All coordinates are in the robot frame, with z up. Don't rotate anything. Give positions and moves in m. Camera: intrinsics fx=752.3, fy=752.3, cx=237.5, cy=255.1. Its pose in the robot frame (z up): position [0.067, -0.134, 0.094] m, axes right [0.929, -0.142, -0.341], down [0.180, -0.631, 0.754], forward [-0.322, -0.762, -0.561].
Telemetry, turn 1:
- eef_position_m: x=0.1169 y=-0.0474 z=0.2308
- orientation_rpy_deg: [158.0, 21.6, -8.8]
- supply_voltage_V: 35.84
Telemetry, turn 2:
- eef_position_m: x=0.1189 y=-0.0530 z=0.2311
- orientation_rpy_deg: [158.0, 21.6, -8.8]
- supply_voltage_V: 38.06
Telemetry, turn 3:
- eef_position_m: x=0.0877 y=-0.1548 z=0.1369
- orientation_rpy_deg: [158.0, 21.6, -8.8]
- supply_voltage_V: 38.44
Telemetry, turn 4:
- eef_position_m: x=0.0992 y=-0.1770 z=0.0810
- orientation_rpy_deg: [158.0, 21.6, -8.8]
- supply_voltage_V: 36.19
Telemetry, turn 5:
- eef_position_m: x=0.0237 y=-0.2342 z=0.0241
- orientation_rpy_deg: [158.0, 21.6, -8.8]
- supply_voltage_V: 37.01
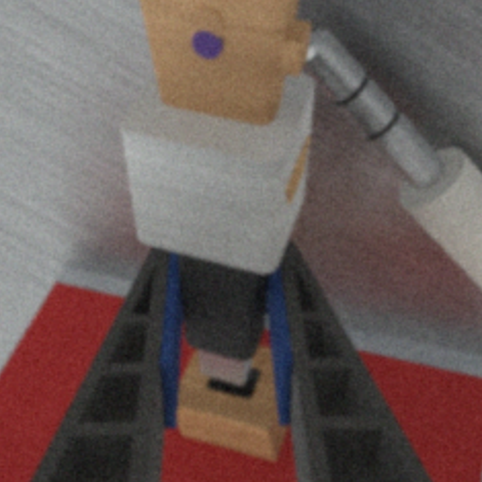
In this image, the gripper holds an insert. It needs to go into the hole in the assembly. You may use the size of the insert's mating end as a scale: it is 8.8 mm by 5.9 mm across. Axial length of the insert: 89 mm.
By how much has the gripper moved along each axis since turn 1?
x=-0.0932 y=-0.1868 z=-0.2067
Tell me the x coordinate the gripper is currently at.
0.0237
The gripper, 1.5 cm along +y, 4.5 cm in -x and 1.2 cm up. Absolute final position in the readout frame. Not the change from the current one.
x=-0.0213 y=-0.2192 z=0.0361
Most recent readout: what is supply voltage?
37.01 V
